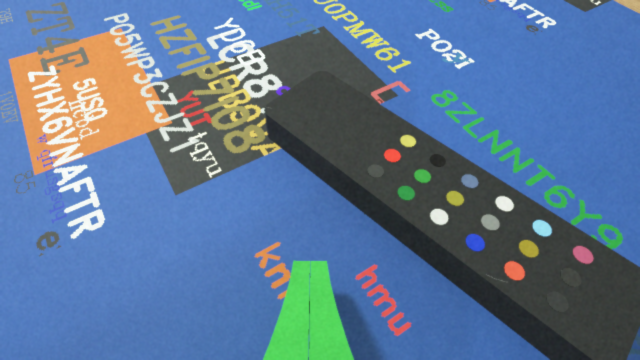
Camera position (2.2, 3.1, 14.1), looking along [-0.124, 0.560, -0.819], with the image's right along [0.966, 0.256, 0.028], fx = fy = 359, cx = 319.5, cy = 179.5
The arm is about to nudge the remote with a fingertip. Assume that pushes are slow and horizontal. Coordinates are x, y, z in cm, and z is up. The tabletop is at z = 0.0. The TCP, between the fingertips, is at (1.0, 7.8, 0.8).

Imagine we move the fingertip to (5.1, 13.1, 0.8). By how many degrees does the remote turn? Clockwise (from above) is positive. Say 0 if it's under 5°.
0

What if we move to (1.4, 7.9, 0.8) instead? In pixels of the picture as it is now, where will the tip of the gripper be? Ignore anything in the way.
(322, 276)

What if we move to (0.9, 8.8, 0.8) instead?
(315, 252)

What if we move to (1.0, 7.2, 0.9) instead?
(305, 291)
